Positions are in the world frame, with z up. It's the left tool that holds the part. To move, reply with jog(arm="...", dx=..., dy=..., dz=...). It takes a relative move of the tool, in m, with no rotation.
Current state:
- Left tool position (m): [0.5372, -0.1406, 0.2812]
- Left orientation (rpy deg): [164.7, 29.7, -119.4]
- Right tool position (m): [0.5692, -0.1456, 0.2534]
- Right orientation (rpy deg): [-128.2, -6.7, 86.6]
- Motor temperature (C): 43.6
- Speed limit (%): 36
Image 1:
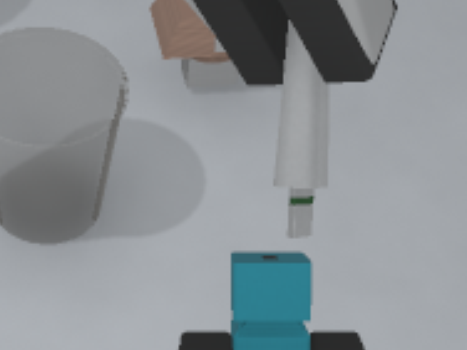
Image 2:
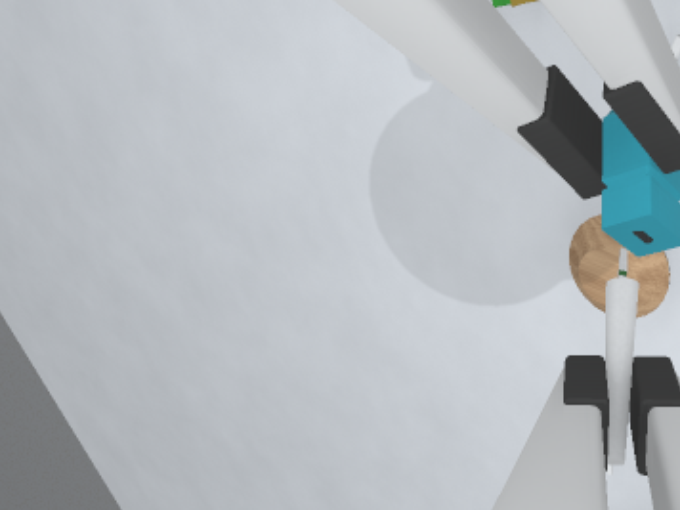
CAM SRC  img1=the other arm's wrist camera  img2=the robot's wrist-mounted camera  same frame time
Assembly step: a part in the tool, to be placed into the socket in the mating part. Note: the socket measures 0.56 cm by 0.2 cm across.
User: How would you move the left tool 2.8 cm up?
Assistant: jog(arm="left", dx=0.0000, dy=0.0000, dz=0.0280)
